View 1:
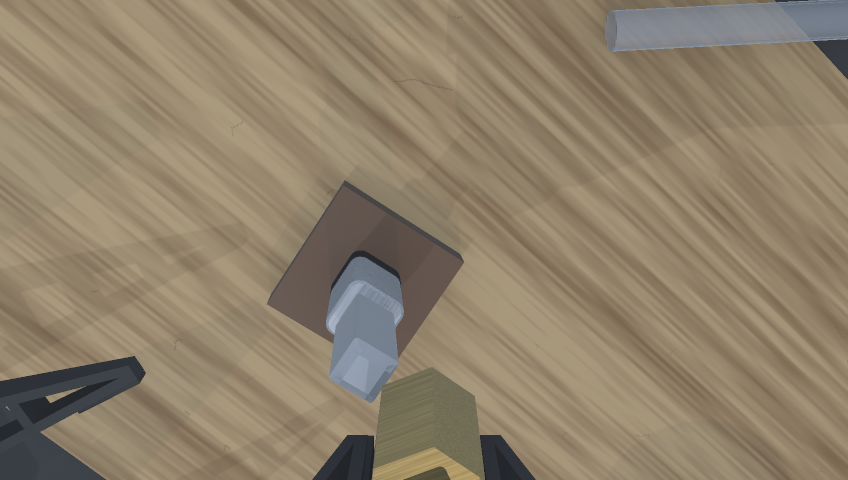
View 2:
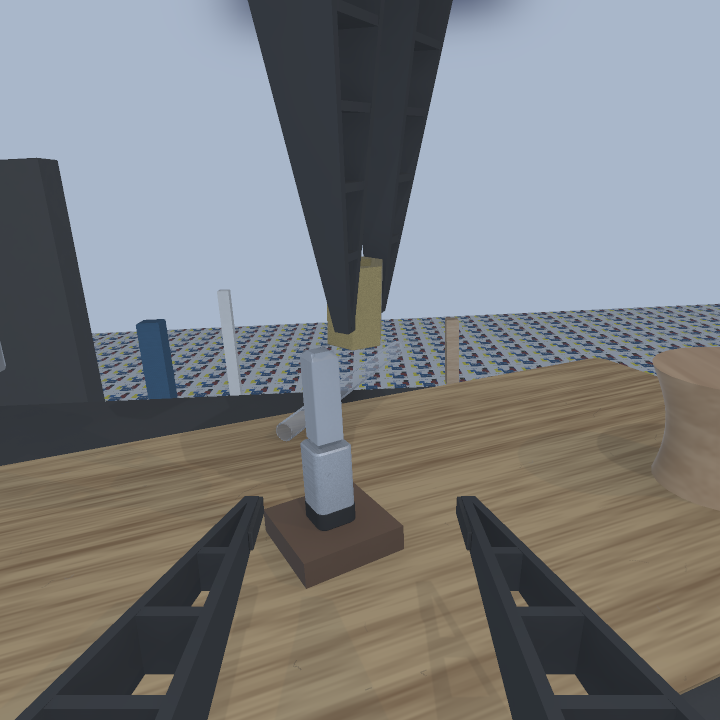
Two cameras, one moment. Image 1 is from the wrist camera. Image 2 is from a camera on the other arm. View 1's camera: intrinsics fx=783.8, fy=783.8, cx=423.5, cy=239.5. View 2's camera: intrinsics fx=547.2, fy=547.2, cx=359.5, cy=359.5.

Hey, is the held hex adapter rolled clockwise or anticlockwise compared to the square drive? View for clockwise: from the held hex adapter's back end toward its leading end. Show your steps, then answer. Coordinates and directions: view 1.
Across its leading end, its midline runs from (379, 430) to (471, 396)
Matched to the square drive, that would run from (397, 449) to (453, 376)
So it's rolled about 33° clockwise
So: clockwise
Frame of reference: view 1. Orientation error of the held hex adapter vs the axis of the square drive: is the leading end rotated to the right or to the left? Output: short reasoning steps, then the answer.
Leading end at (425, 413)
10 mm back along its center line: (425, 444)
If it were straight, that would be at (429, 439)
The difference has a component of 4.3 px to the left
At about 5.95 px/mm, that's 4.3 / 5.95 = 0.7 mm
Its back end leans asin(0.7 / 10) = 4° that way, so its leading end points to the right
So: right
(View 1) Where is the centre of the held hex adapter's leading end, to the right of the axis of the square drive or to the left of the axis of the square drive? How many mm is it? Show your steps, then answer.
Leading end at (425, 413), square drive at (363, 374)
Gap along the axis ≈ 1.1 mm
Pushed straight on, it lands at (424, 411)
Its miss has a component of 58.4 px to the right
Scale that way ≈ 5.56 px/mm
Offset = 58.4 / 5.56 = 10.5 mm
So: 10.5 mm right
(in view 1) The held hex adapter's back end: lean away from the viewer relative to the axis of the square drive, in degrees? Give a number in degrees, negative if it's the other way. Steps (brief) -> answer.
If it were straight, the held hex adapter would be seen about 25° from end-on
It's seen about 31° from end-on
Its back end leans 31 - 25 = 6° away from the viewer, so its leading end points toward the viewer
So: 6
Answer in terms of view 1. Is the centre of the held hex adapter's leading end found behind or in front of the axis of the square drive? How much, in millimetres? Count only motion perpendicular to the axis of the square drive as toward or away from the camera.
7.9 mm behind
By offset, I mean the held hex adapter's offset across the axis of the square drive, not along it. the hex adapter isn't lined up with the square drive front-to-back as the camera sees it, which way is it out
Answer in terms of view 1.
back, away from the camera
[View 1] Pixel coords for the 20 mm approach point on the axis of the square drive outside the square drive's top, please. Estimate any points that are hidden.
(362, 425)
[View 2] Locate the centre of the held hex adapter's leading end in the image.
(355, 340)
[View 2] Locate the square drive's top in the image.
(318, 350)
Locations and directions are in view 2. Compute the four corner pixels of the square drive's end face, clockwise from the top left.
(302, 349), (324, 345), (335, 350), (312, 355)
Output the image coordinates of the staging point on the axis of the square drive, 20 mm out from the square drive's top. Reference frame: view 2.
(313, 286)
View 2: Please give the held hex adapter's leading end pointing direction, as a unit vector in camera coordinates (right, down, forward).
[0.00, 0.92, 0.39]
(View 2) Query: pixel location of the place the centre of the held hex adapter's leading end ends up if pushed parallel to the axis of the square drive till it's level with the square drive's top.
(355, 343)
